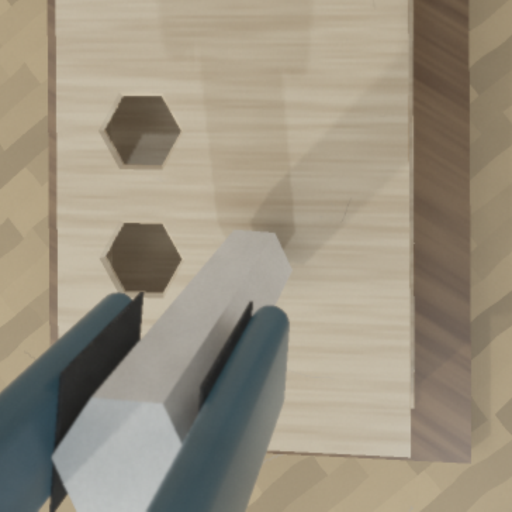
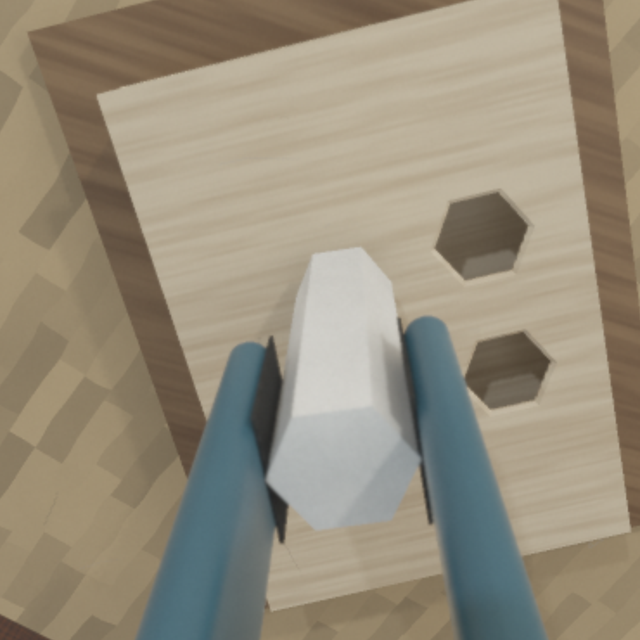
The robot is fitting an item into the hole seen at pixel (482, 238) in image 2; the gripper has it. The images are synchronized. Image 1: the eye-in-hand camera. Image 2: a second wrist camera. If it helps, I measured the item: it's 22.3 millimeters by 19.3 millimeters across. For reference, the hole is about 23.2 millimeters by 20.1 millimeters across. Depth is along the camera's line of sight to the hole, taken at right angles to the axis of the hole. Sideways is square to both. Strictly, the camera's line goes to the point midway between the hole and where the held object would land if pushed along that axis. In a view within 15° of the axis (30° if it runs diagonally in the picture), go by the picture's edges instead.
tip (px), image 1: (251,266)
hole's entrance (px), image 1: (141,259)
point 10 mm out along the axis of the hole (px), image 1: (122,275)
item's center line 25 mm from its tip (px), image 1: (219,315)
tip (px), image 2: (343,289)
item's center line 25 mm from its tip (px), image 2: (343,336)
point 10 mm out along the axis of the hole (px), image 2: (492,250)
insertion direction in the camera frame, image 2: [-0.04, -0.30, 0.95]
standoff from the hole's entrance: 6.8 mm
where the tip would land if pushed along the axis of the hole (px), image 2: (342,279)
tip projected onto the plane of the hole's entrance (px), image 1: (260,255)

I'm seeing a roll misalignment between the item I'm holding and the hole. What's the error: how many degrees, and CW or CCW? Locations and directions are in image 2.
4.2° CW

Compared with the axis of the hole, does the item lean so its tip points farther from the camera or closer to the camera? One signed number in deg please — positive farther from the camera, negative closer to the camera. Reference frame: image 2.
-0.6

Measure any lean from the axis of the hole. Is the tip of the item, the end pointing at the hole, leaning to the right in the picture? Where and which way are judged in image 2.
Yes

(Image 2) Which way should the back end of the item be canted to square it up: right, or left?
It should be canted right.

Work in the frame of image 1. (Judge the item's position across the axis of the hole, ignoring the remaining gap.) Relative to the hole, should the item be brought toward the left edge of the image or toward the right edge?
It should be brought toward the left edge.

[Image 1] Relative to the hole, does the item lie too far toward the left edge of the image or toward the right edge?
It lies too far toward the right edge.

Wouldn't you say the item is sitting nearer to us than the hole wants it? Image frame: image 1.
Yes
